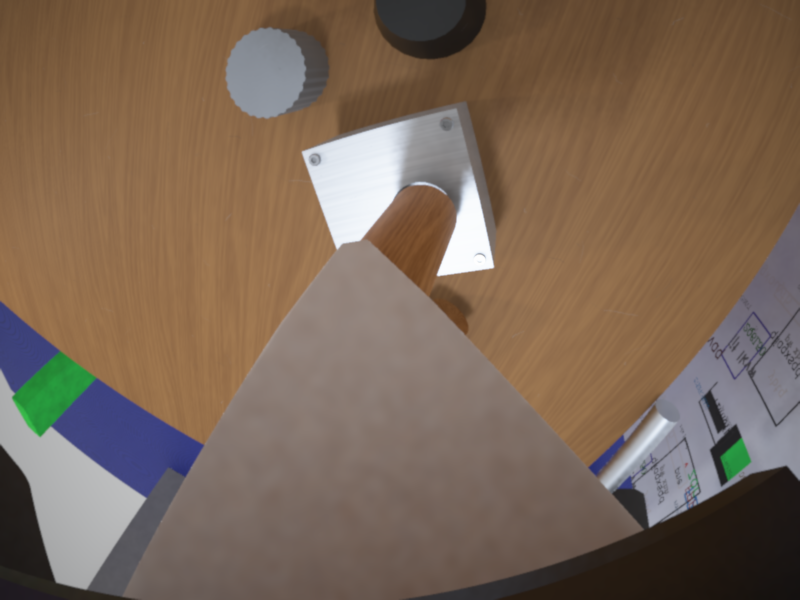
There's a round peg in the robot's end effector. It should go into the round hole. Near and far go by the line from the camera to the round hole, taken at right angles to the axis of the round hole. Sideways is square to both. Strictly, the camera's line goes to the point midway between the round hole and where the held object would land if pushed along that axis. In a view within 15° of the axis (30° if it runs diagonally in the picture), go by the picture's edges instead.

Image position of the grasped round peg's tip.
(423, 216)
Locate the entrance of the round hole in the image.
(422, 213)
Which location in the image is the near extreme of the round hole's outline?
(436, 186)
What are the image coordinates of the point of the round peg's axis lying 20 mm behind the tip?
(411, 236)
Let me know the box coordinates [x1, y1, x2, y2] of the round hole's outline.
[390, 182, 453, 242]
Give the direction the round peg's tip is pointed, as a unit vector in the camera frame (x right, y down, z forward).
[0.27, -0.55, 0.79]
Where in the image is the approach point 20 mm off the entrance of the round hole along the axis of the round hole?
(412, 229)
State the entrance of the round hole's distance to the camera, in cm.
18.4 cm
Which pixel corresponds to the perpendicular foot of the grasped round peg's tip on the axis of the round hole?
(417, 220)
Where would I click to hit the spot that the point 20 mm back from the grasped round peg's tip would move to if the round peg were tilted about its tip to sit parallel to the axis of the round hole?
(413, 234)
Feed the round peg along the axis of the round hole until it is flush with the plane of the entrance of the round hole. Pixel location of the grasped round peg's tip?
(427, 209)
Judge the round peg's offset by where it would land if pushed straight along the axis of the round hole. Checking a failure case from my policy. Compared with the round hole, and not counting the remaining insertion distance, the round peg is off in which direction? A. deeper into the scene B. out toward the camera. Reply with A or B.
B
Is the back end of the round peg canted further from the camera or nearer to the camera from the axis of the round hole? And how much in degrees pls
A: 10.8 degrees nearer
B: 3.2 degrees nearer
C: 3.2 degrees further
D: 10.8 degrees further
C
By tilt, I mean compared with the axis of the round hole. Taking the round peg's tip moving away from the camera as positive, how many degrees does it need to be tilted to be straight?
3.2°
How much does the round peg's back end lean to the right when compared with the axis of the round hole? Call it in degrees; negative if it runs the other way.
-0.7
